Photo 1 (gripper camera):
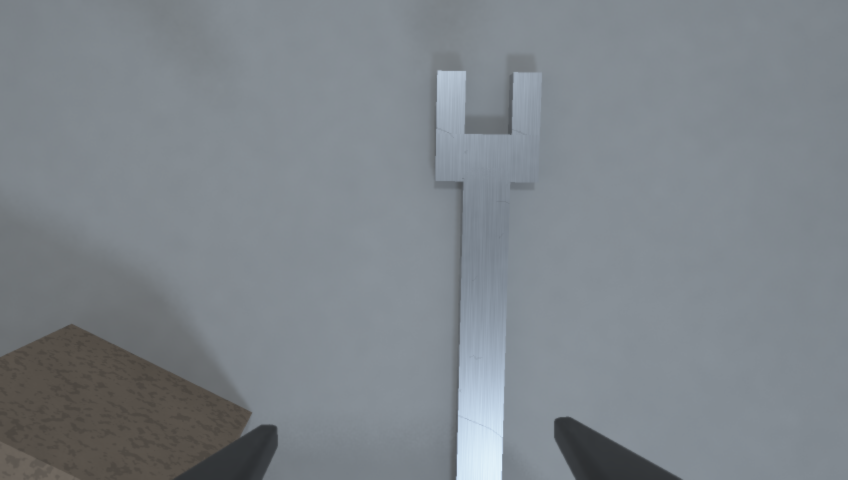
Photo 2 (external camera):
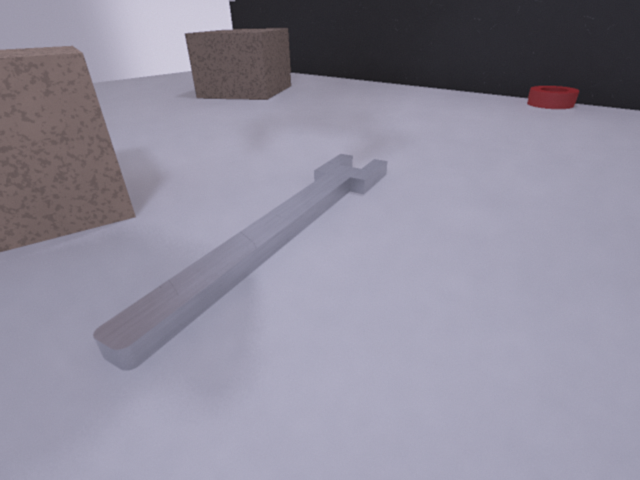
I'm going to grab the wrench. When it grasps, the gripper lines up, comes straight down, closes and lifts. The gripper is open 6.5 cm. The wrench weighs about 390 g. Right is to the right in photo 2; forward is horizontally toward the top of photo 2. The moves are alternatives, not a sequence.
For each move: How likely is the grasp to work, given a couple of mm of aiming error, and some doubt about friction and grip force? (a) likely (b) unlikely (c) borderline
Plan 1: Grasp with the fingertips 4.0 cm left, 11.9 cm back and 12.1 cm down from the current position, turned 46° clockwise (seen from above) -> b
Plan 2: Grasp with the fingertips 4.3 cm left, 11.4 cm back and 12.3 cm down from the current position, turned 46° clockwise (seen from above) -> b
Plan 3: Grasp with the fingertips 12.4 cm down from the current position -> b
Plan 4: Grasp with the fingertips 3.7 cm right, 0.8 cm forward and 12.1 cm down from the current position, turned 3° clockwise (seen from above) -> a
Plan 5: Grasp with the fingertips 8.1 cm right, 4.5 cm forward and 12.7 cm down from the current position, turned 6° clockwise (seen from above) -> b
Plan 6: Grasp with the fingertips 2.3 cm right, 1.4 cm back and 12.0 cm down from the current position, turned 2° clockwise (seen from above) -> a
